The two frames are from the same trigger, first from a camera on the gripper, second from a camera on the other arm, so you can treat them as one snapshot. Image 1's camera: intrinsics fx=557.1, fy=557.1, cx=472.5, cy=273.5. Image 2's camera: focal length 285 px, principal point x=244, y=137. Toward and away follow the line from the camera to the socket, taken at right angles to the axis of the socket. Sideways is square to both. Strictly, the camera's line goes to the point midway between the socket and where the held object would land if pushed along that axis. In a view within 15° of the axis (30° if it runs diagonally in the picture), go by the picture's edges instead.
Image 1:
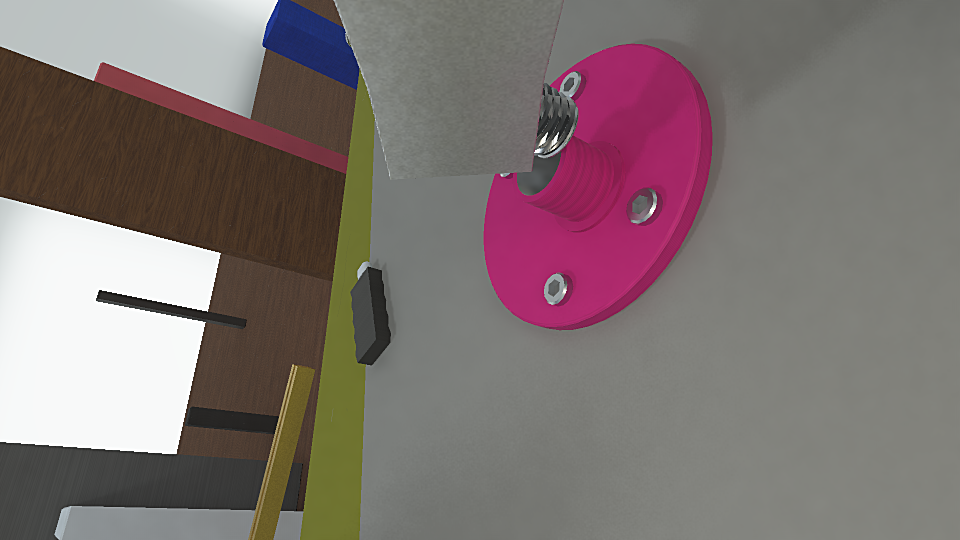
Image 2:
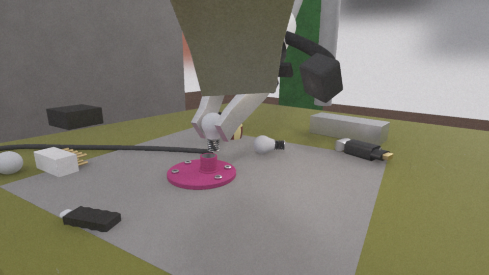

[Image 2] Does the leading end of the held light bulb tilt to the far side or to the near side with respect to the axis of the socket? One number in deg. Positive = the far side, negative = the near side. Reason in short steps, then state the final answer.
If it were straight, the held light bulb would be seen about 72° from end-on
It's seen about 73° from end-on
Its back end leans 73 - 72 = 1° to the far side, so its leading end points to the near side
=> -1
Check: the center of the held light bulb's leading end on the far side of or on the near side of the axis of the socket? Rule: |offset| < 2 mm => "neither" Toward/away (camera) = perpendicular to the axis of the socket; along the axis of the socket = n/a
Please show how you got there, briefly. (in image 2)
Image 2: leading end at x=213, y=150, socket at x=208, y=155
Image 1: leading end at x=556, y=129, socket at x=538, y=164
Let g be the gap along the axis, d the offset away from image 2's camera, and s the offset to the right in image 2
s ≈ 4.8 mm
In image 2 it looks 5.1 mm out along the axis: 0.94 g + 0.33 d = 5.1
In image 1 it looks -7.0 mm across the axis (down is positive): -1.0 d + 0.03 s = -7.0
Solving: g = 2.9 mm, d = 7.1 mm
=> Far side
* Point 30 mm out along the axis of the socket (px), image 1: x=404, y=101
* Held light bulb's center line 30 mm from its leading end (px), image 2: x=212, y=119
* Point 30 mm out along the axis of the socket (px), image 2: x=207, y=124
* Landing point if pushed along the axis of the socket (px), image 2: x=213, y=153
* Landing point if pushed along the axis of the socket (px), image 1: x=568, y=135
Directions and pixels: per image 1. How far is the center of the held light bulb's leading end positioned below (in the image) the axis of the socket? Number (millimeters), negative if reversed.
-7.2
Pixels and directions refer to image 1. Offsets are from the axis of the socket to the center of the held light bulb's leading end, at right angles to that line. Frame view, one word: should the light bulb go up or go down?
down
